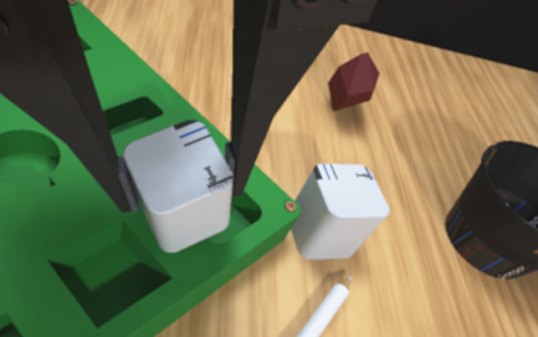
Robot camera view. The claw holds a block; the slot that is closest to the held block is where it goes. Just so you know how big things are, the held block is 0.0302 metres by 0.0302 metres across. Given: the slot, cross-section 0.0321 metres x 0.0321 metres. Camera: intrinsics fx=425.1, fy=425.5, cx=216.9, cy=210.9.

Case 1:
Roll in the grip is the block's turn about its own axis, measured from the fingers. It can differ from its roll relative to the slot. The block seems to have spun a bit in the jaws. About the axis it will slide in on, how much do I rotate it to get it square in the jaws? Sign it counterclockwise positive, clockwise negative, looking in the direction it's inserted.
-17°
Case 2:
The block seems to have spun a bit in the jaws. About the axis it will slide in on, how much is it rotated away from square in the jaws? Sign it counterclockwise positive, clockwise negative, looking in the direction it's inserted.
17°
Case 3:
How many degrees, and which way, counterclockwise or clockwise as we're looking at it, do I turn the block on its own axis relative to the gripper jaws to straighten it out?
17 degrees clockwise
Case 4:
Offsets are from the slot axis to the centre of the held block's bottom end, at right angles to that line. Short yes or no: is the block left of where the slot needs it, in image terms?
Yes
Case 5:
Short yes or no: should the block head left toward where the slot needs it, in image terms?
No
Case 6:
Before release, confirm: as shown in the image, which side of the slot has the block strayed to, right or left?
Left
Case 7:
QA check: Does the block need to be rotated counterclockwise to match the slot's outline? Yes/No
Yes
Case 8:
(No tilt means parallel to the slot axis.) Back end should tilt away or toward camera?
away
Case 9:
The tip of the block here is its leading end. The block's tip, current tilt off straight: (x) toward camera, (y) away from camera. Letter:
y
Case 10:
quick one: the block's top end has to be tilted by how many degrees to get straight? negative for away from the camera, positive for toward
-14°
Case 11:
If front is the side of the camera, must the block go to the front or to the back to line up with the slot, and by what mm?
To the back, 12.3 mm.
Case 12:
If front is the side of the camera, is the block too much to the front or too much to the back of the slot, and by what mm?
Too much to the front, 12.3 mm.
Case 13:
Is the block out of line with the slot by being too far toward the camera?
Yes
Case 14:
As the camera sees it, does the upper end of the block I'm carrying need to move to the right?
Yes
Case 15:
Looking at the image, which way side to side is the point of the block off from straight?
Right
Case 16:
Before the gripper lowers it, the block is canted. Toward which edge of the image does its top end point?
Left
